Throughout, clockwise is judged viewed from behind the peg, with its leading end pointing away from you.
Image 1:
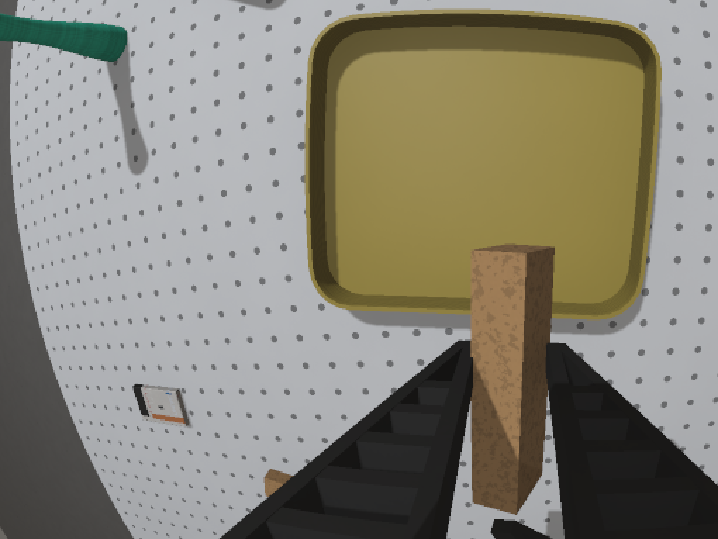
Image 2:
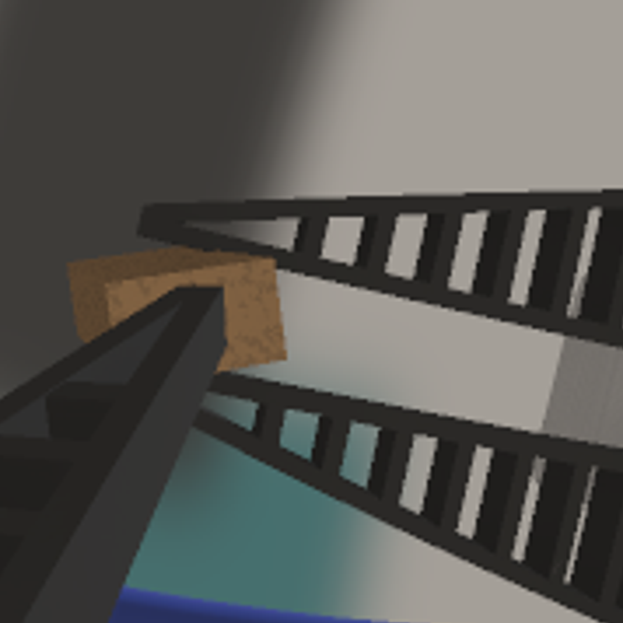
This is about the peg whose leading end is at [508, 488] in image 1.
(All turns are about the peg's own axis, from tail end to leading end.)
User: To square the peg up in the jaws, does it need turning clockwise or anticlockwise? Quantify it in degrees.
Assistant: anticlockwise, 21 degrees
